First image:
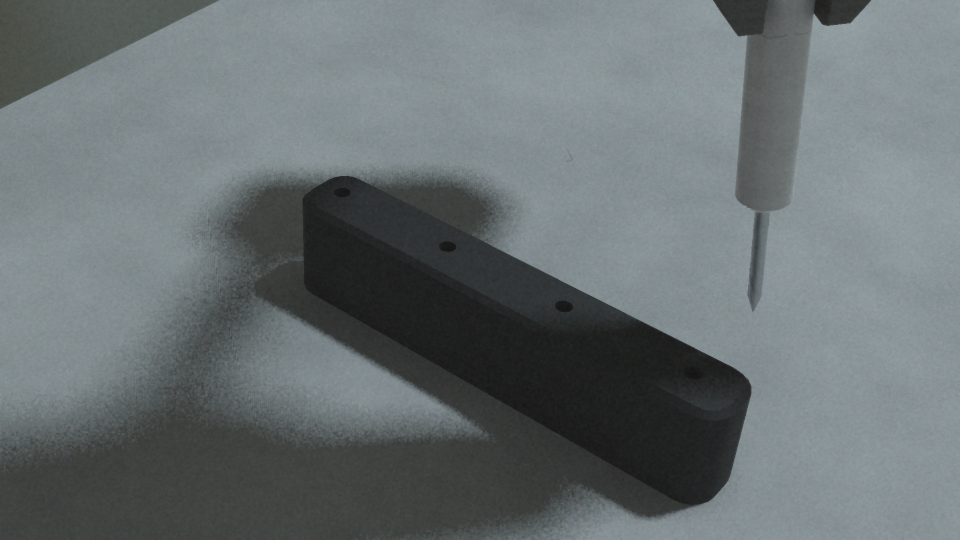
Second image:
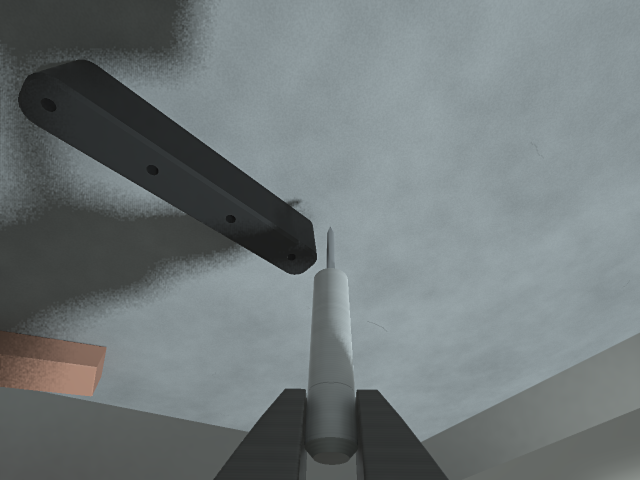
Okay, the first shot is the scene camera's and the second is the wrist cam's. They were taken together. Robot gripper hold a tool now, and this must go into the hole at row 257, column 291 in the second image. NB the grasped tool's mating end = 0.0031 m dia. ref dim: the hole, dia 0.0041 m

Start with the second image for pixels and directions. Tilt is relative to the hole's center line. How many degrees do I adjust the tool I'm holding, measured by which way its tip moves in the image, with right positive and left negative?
-7°
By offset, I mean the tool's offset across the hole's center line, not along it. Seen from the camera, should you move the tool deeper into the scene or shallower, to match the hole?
Deeper
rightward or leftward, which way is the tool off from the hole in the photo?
rightward
